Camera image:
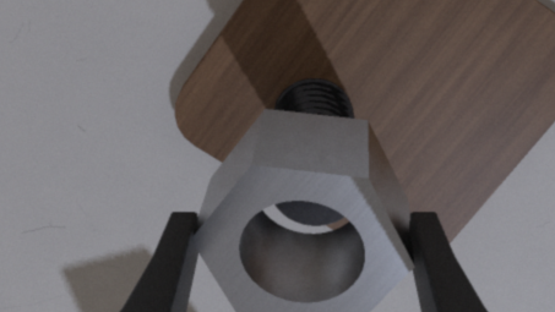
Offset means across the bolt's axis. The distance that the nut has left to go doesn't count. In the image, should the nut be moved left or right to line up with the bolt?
Right
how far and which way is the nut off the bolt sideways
1 mm left
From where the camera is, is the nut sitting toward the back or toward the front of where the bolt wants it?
front
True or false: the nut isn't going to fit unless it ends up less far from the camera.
False
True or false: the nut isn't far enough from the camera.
True
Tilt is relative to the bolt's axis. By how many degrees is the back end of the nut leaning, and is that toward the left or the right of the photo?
5°, toward the left.
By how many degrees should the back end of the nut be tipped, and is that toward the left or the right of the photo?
5°, toward the right.
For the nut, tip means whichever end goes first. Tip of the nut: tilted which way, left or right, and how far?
5° to the right
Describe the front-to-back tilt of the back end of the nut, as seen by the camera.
Leaning away from the camera
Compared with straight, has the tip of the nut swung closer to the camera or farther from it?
closer
